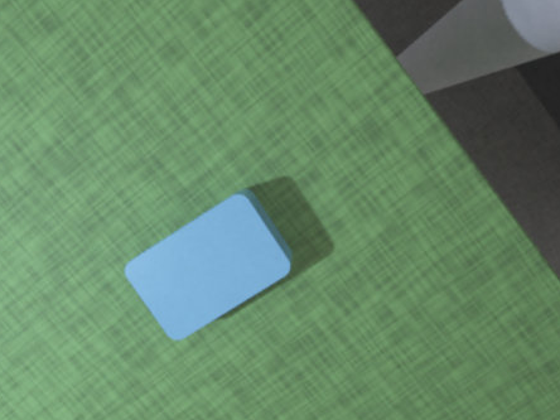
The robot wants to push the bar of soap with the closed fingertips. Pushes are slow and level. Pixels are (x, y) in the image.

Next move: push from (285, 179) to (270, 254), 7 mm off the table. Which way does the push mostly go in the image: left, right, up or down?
down

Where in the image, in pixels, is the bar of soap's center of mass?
(211, 263)

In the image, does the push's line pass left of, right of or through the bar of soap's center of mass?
Right of it

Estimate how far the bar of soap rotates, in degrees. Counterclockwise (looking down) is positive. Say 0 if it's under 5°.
-22
